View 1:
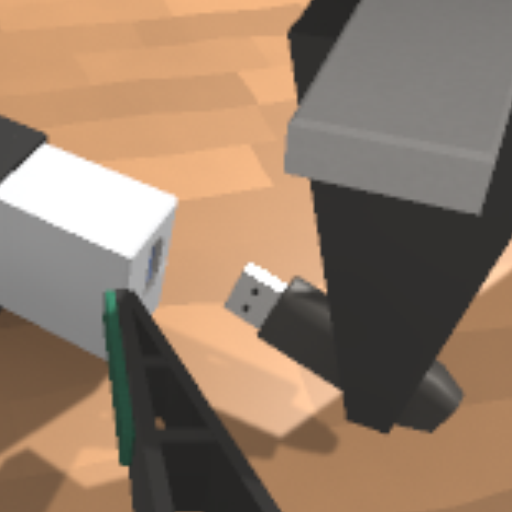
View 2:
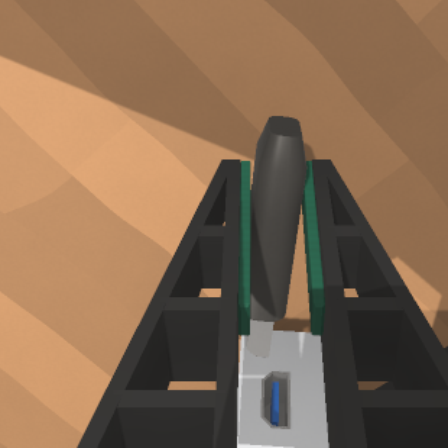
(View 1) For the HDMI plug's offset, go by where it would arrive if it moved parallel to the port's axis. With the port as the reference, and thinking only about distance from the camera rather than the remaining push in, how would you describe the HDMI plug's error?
Further from the camera than the target

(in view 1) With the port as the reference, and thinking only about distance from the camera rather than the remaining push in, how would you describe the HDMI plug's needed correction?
Closer to the camera

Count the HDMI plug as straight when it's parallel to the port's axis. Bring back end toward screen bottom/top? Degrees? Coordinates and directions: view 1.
Toward screen top, 8°

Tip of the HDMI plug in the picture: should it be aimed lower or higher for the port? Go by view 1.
lower

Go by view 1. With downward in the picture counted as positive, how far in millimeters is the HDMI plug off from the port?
-4 mm

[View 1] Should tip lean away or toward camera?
away
